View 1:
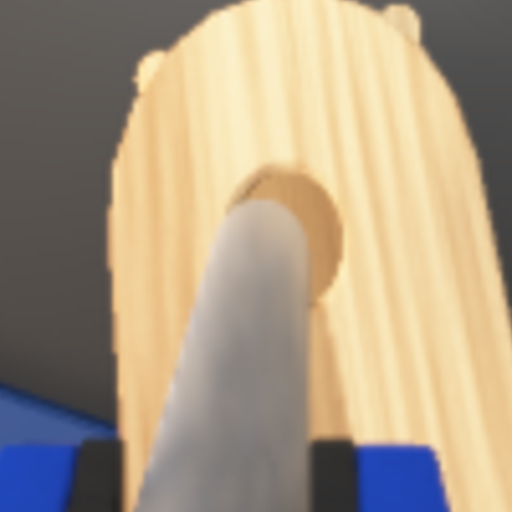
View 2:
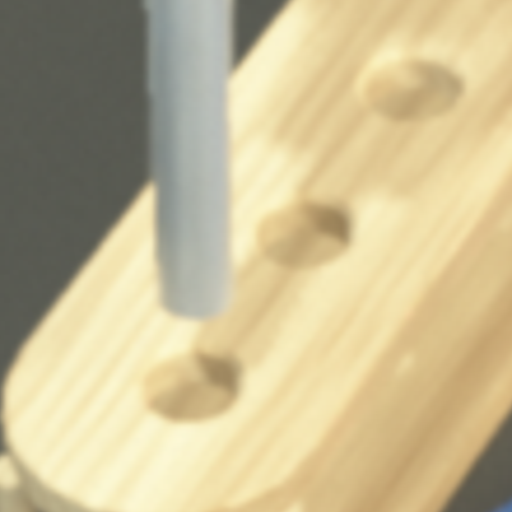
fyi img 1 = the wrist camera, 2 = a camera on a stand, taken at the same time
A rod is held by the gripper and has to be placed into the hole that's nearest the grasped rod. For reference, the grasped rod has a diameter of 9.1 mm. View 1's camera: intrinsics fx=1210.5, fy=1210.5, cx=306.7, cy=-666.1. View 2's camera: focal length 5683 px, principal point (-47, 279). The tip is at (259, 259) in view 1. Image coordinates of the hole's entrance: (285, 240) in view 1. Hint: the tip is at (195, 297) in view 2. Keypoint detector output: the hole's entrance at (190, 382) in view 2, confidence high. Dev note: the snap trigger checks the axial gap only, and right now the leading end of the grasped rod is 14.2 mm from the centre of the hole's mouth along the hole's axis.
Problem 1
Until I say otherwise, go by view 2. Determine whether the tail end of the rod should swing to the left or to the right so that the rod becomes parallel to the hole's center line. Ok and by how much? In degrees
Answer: left, 3°

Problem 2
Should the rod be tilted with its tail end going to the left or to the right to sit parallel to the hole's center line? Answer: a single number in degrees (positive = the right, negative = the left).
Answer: -3

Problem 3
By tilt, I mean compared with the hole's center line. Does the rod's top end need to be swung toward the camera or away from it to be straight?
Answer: The top end needs to be swung toward the camera.

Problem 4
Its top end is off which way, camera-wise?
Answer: Away from the camera.

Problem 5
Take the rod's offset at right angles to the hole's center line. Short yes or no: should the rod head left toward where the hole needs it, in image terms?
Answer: Yes

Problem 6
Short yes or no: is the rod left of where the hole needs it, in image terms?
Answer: No
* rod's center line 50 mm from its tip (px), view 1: (227, 491)
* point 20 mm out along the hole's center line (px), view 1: (267, 253)
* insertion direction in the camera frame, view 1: [0.06, 0.56, 0.83]
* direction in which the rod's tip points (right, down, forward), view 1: [0.00, 0.44, 0.90]
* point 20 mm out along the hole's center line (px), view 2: (179, 260)
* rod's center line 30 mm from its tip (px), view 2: (190, 81)
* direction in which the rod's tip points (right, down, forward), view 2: [0.04, 0.81, 0.58]
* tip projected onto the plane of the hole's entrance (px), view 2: (202, 383)
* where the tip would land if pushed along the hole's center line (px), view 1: (273, 249)
